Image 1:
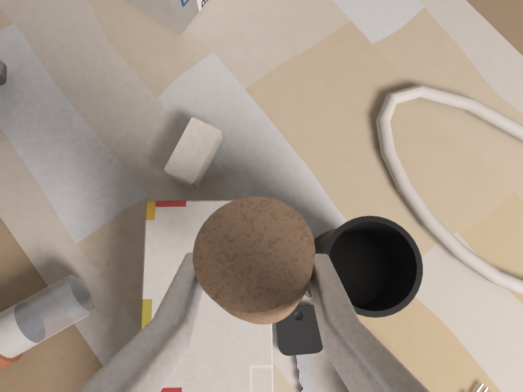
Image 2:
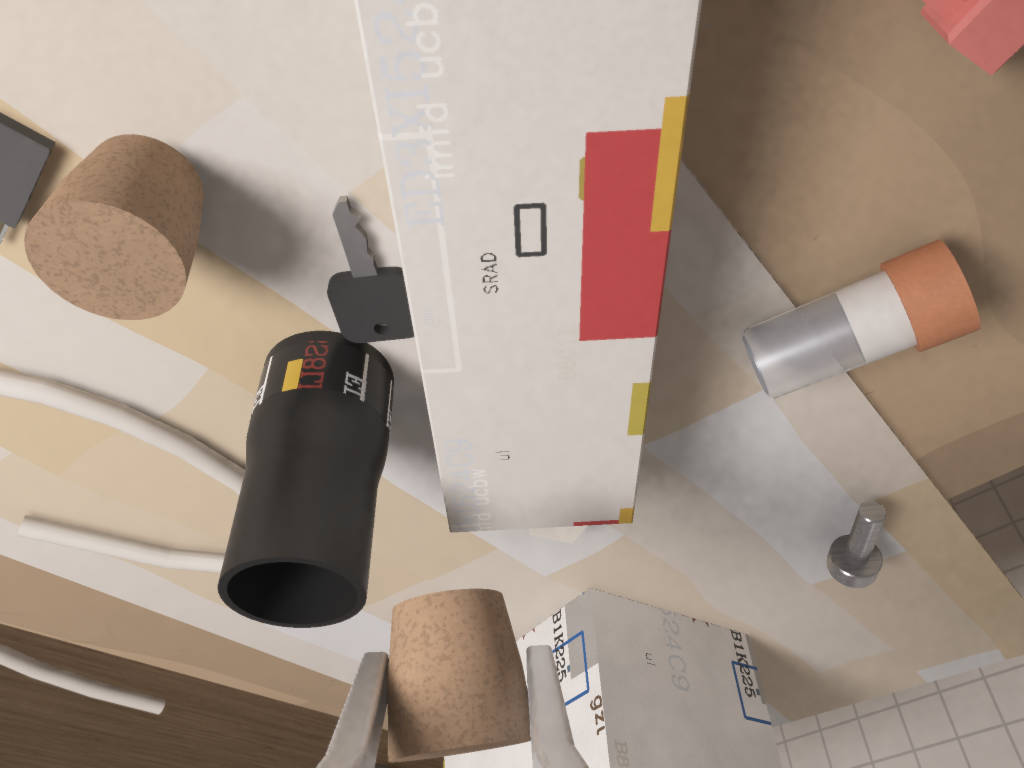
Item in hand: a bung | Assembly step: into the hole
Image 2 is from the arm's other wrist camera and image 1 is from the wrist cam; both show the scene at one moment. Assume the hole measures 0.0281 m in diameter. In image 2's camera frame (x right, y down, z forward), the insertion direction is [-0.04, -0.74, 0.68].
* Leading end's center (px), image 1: [263, 284]
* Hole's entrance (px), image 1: [372, 265]
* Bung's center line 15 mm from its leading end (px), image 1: [258, 268]
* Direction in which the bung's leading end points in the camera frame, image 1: [0.08, 0.46, 0.88]
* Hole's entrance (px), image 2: [293, 594]
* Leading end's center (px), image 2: [448, 603]
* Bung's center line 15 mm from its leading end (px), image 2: [456, 678]
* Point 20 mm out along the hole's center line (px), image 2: [278, 684]
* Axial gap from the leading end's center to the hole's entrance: 6.7 mm
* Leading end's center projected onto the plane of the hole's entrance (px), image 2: [448, 574]
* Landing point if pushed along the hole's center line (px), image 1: [263, 284]

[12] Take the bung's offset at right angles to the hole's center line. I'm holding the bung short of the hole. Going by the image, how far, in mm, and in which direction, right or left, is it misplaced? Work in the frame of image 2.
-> 32.8 mm, right

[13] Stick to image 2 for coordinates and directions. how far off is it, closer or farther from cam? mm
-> closer, 12.7 mm

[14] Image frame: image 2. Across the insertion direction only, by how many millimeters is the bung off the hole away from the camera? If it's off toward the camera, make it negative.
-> -12.7 mm

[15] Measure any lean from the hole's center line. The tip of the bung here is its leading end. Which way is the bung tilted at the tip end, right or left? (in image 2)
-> Left

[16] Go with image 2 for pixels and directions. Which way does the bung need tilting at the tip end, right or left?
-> Right

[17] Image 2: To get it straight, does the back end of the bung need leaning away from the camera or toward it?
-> Toward the camera
